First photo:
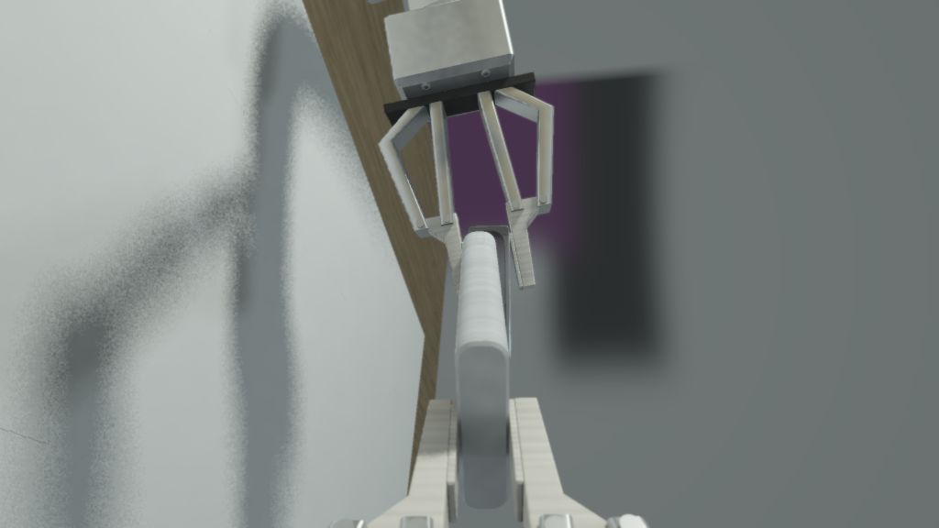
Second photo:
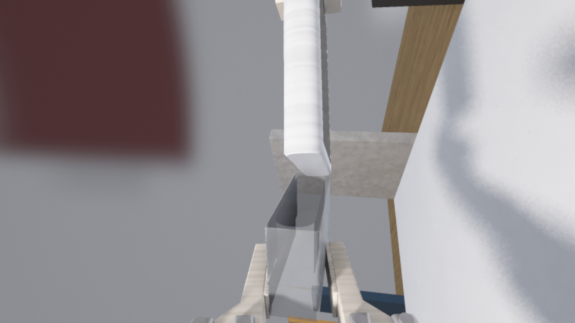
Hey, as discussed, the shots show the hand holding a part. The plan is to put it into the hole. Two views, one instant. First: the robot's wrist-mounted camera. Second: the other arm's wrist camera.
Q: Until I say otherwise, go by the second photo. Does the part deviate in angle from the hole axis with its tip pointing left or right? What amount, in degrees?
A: right, 1°

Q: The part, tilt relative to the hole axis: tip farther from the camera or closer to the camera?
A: closer

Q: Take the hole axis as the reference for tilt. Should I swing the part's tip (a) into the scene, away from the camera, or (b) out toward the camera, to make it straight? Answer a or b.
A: a

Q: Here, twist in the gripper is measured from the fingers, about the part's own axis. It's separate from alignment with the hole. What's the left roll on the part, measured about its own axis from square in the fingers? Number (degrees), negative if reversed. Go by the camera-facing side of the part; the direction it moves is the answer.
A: 0
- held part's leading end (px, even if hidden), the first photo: [480, 292]
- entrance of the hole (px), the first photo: [489, 292]
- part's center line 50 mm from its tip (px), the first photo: [481, 354]
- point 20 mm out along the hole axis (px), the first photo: [486, 291]
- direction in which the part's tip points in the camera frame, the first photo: [0.01, -0.38, 0.92]
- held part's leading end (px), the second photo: [311, 167]
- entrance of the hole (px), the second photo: [304, 194]
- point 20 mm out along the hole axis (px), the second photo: [304, 151]
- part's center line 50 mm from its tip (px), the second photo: [309, 62]
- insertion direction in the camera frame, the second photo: [0.02, 0.96, 0.27]
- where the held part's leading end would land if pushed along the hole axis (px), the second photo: [311, 194]
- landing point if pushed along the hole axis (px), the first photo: [482, 293]

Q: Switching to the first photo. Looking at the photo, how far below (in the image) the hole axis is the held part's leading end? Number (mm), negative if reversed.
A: +0.4

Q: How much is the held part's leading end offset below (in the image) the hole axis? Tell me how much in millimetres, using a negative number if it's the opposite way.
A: +0.4
